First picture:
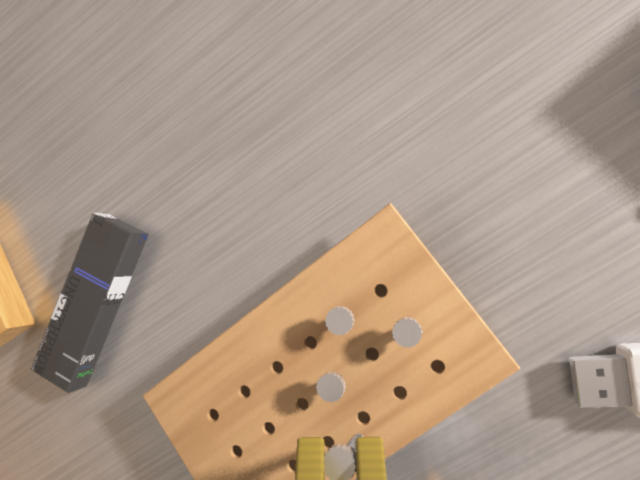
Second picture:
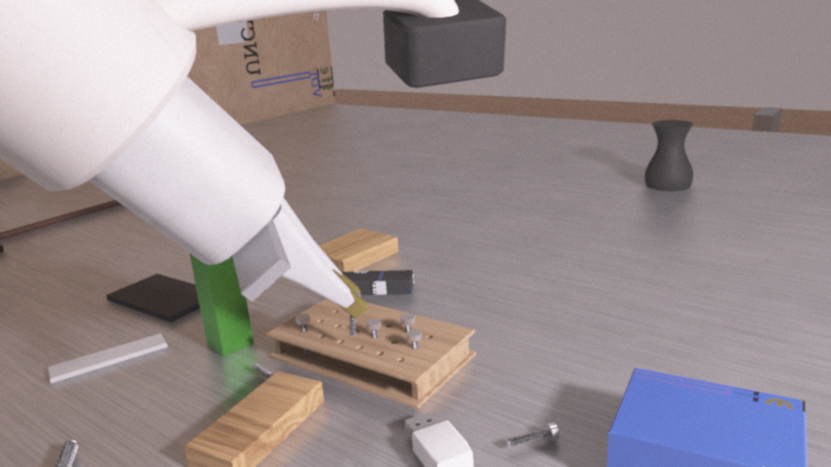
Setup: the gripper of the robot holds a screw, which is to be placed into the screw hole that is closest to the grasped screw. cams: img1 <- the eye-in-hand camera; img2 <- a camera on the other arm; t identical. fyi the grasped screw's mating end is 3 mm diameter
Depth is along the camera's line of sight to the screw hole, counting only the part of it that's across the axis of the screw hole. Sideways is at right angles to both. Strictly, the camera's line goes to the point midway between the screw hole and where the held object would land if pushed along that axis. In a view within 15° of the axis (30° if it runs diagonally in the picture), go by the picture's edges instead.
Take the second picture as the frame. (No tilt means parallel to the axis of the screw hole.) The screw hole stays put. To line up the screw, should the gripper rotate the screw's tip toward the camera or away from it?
Rotate the tip 4° away from the camera.

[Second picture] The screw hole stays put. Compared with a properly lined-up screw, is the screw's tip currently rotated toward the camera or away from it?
The tip is rotated 4° toward the camera.

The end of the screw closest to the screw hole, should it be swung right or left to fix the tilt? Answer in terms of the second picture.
It should be swung right.

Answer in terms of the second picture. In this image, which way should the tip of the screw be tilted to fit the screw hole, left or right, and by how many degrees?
Right, 6 degrees

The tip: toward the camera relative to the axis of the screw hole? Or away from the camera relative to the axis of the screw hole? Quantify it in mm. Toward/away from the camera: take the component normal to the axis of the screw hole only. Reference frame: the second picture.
0 mm
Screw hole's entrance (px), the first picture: (363, 418)
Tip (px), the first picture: (358, 439)
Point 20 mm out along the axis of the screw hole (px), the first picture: (350, 447)
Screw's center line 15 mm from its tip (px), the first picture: (345, 457)
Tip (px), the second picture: (352, 334)
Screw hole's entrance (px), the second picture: (359, 347)
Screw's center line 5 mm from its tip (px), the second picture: (352, 325)
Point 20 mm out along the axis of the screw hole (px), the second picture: (355, 310)
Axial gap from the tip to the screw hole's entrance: 7 mm
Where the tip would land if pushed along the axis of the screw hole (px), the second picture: (354, 348)
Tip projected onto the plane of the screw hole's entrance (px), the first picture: (363, 428)
